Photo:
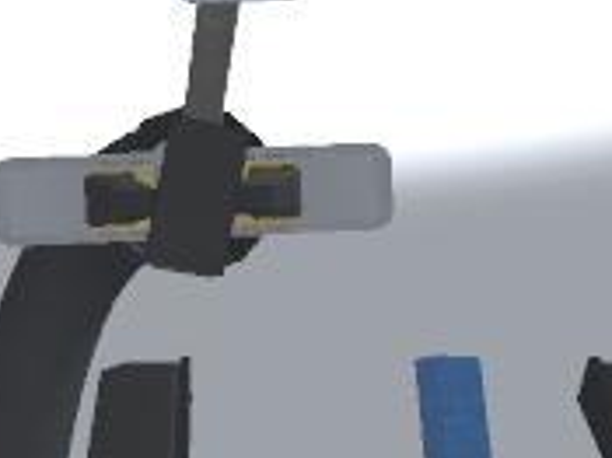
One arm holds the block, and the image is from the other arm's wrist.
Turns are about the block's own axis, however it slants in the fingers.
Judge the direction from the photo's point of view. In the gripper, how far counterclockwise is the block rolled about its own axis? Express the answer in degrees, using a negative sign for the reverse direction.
-14
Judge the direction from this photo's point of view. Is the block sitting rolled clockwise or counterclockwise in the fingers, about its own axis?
Clockwise
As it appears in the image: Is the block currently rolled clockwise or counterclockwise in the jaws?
Clockwise
